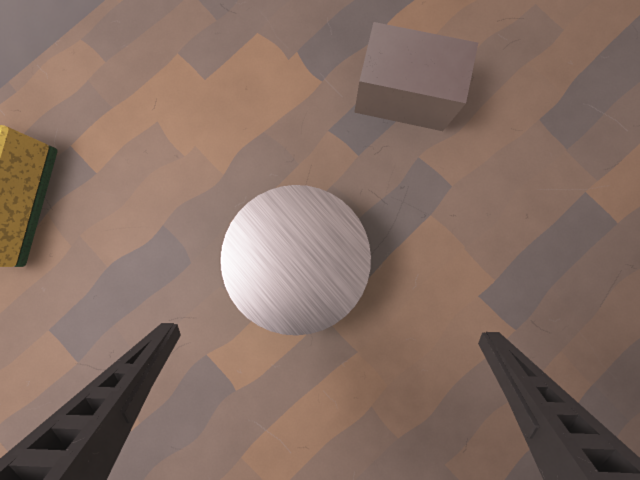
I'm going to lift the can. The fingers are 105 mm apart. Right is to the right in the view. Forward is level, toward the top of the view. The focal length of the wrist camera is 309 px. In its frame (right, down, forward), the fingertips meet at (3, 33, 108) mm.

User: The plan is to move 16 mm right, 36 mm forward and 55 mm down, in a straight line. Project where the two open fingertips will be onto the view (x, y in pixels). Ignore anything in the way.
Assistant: (260, 242) and (456, 246)

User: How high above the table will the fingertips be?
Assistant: 44 mm

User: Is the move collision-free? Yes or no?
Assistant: Yes
